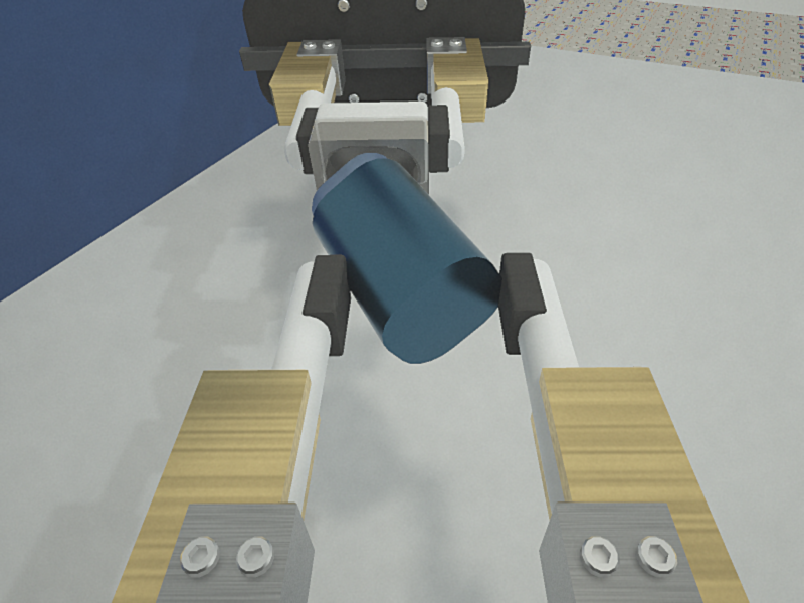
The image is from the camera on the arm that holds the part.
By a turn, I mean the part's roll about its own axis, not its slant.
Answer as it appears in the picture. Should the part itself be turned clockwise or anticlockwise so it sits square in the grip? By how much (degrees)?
28° clockwise
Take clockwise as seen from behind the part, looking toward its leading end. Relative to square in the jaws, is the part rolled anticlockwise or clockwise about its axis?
anticlockwise
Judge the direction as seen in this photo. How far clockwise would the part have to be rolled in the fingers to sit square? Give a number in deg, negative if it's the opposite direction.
28
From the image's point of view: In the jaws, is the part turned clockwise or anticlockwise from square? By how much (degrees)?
28° anticlockwise
